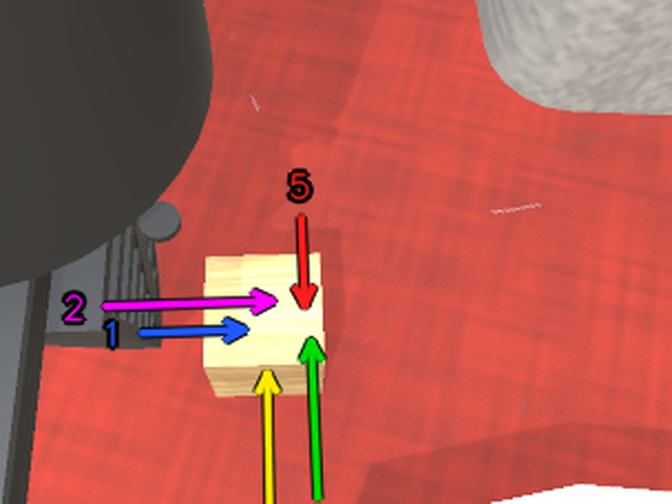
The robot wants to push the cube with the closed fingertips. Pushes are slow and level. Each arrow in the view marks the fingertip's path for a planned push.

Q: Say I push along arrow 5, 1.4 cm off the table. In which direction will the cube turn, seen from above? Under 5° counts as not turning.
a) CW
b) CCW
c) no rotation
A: a
